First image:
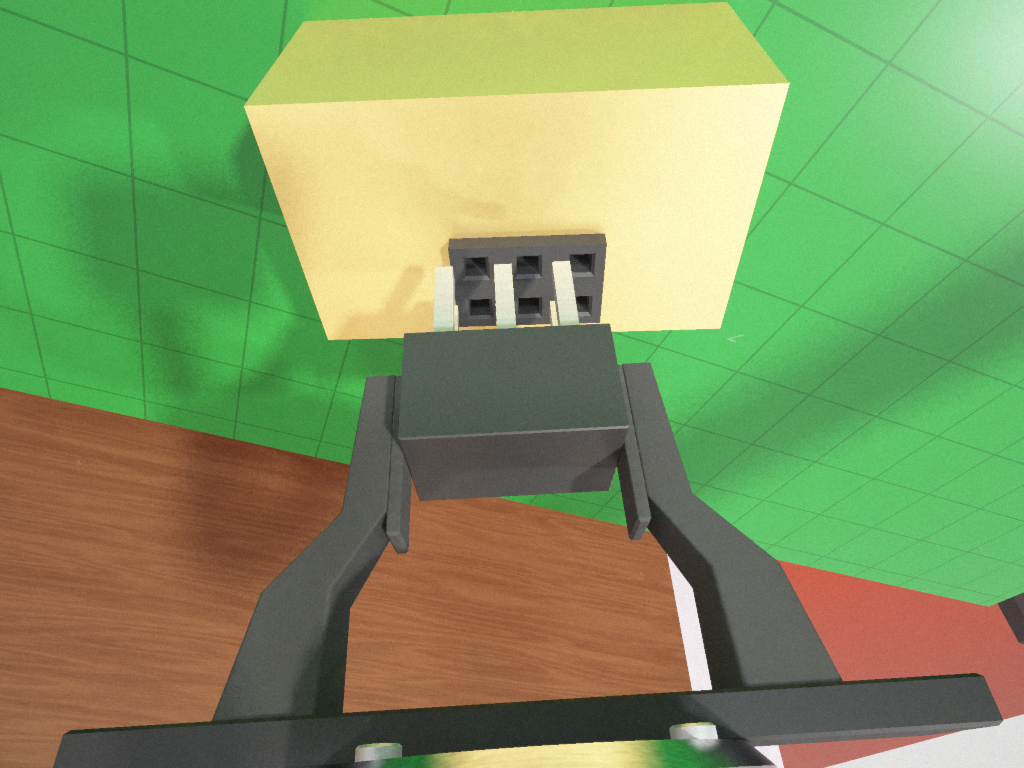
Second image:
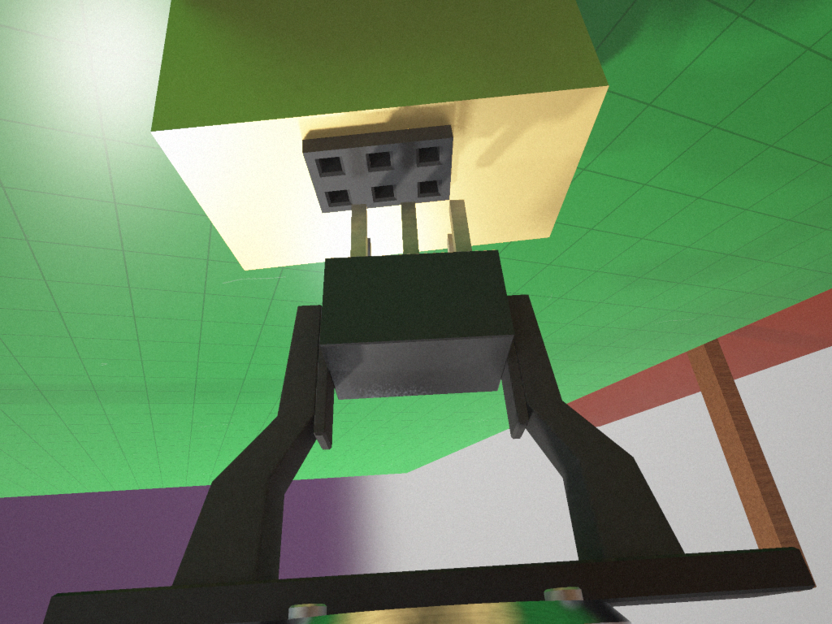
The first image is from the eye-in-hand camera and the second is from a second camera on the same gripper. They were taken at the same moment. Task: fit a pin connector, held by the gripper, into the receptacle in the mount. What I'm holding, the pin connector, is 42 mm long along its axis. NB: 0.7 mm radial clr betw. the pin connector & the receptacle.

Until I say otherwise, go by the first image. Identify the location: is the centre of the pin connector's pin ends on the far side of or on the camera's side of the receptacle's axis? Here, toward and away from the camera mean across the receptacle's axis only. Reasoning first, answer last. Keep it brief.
The first image: tip at (503, 290), receptacle at (528, 288)
The second image: tip at (408, 224), receptacle at (382, 178)
Let g be the gap along the axis, d the offset away from the first image's camera, and s the offset to the right in the first image
s ≈ -5.6 mm
In the first image it looks 0.3 mm out along the axis: 0.62 g + 0.78 d + 0.02 s = 0.3
In the second image it looks 12.0 mm out along the axis: 0.76 g - 0.65 d - 0.01 s = 12.0
Solving: g = 9.6 mm, d = -7.1 mm
So: Camera's side
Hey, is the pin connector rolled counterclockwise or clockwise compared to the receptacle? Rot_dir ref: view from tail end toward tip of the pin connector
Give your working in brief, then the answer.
Across its tip, its midline runs from (439, 293) to (567, 287)
Matched to the receptacle, that would run from (439, 294) to (567, 285)
So it's rolled about 2° clockwise
So: Clockwise
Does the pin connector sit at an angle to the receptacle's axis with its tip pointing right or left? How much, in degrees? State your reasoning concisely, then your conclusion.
Tip at (503, 290)
30 mm back along its center line: (510, 408)
If it were straight, that would be at (501, 394)
The difference has a component of 9.1 px right
At about 5.41 px/mm, that's 9.1 / 5.41 = 1.7 mm
Its tail end leans asin(1.7 / 30) = 3° that way, so its tip points left
So: Left, 3°
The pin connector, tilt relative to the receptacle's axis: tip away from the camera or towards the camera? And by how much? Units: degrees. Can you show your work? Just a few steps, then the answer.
If it were straight, the pin connector would be seen about 39° from end-on
It's seen about 47° from end-on
Its tail end leans 47 - 39 = 8° away from the camera, so its tip points towards the camera
So: Towards, 8°
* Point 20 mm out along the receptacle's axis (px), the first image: (529, 347)
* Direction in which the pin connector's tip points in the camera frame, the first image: [-0.06, -0.83, 0.56]
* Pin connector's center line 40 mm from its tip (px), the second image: (417, 361)
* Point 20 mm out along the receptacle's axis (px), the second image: (389, 245)
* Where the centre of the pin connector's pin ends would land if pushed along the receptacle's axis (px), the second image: (404, 194)
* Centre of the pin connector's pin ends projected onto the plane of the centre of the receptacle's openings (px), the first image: (503, 263)
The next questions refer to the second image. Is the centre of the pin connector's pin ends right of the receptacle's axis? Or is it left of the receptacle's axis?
Right
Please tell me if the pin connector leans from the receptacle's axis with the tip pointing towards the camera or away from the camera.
Away
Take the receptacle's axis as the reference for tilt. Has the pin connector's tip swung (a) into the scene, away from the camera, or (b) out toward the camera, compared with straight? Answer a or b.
a
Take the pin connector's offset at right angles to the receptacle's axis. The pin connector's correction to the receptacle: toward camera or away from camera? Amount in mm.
Toward camera, 7.3 mm.
